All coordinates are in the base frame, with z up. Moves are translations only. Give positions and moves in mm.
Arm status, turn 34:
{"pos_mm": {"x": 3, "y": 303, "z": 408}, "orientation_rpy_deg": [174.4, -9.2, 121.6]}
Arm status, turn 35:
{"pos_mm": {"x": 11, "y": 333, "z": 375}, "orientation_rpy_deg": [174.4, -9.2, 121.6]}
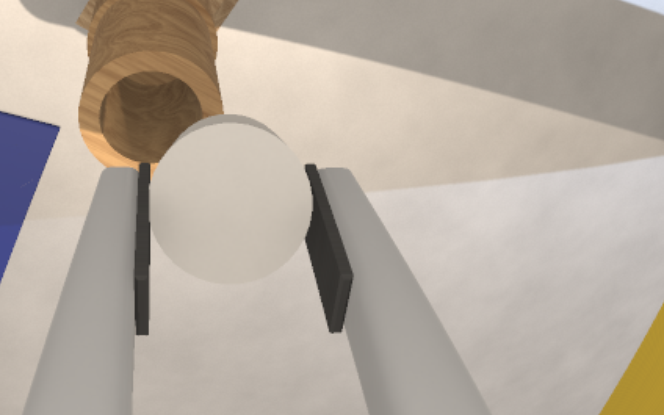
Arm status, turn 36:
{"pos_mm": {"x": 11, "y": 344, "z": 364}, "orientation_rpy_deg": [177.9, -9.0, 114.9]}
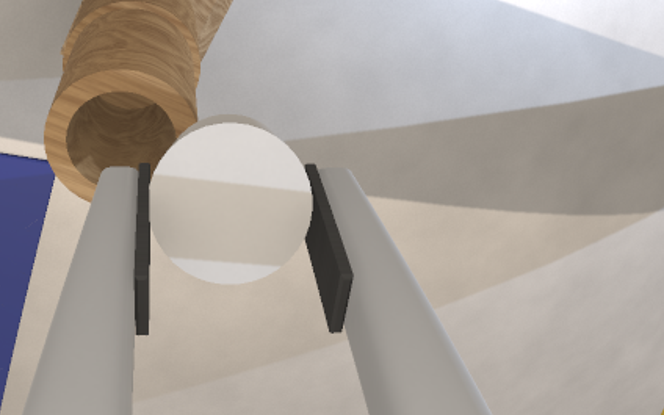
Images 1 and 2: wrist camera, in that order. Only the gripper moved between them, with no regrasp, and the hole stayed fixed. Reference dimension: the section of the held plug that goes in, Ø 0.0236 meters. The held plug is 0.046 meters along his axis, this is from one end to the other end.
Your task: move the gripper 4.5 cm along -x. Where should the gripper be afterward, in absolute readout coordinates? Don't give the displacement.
{"x": -34, "y": 344, "z": 364}
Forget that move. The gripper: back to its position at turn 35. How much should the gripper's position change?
{"x": 0, "y": -11, "z": 11}
